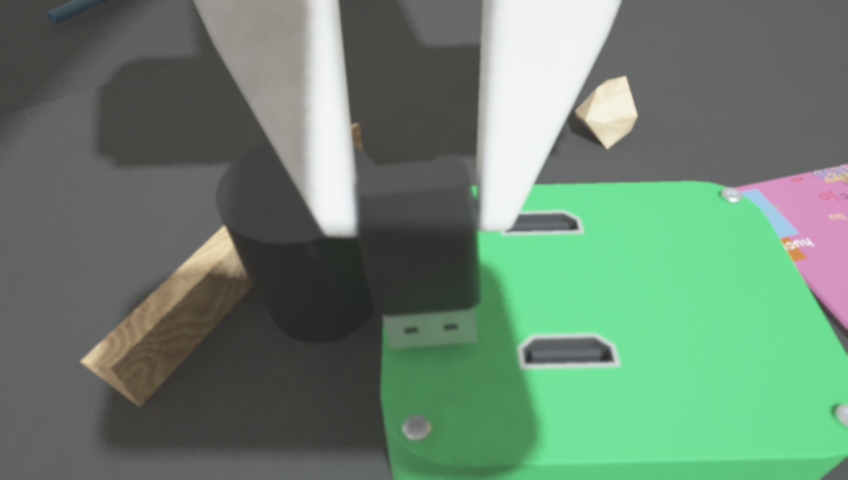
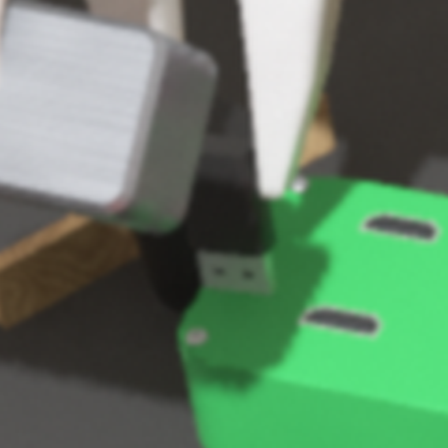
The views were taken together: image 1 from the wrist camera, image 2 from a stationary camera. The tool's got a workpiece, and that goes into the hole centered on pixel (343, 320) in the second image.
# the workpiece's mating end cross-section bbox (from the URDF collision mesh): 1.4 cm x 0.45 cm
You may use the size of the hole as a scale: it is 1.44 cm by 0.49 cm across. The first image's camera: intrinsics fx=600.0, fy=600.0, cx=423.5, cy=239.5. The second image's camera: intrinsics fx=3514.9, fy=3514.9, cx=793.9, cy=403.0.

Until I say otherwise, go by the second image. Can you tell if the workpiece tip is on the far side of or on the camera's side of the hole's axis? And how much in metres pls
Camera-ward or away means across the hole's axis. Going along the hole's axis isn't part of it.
far side, 0.0128 m
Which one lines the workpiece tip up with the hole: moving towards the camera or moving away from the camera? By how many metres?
towards, 0.0128 m
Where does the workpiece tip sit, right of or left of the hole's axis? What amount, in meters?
left, 0.0177 m
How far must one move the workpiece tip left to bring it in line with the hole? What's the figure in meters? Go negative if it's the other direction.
-0.0177
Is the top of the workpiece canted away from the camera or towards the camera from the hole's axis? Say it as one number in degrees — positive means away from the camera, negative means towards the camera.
8
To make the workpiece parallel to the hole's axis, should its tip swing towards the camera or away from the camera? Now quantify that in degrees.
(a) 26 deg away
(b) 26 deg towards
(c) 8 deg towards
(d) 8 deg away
d
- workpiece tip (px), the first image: (432,335)
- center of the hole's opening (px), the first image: (567,350)
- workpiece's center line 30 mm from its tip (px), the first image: (412,185)
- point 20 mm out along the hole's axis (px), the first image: (590,271)
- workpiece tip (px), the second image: (242,285)
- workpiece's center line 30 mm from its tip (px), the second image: (216,151)
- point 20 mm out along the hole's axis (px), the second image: (330,239)
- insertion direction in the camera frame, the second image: [0.03, 0.74, 0.67]
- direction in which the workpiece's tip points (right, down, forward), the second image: [0.08, 0.82, 0.56]
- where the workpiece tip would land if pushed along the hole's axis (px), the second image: (244,293)
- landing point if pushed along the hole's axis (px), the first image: (432,342)
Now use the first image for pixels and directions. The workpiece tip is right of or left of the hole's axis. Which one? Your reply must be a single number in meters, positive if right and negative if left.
-0.0217
